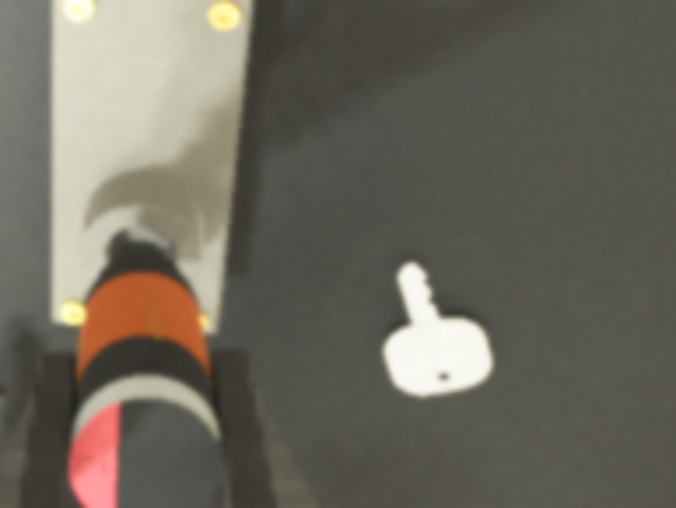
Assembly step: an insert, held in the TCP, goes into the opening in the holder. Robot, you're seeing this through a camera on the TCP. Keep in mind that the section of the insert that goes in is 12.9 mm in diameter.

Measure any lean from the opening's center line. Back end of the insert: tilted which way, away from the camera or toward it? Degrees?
Toward the camera, 17.8°

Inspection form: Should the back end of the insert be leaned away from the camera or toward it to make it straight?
The back end should be leaned 17.8° away from the camera.

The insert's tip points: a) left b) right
a

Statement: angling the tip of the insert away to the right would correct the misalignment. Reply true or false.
true
